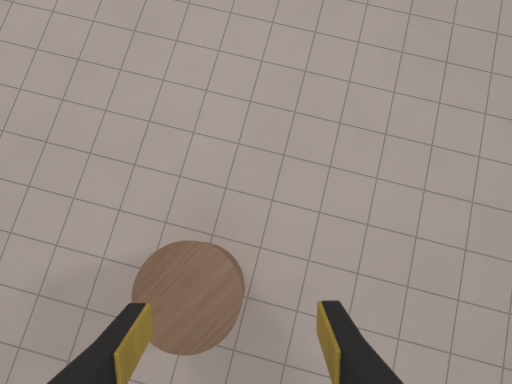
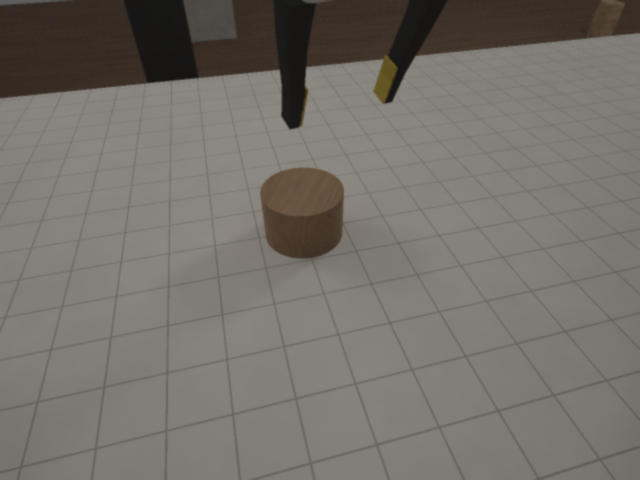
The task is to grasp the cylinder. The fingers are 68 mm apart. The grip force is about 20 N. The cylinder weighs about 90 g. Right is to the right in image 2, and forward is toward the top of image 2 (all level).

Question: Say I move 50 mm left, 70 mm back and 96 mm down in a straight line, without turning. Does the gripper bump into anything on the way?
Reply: Yes
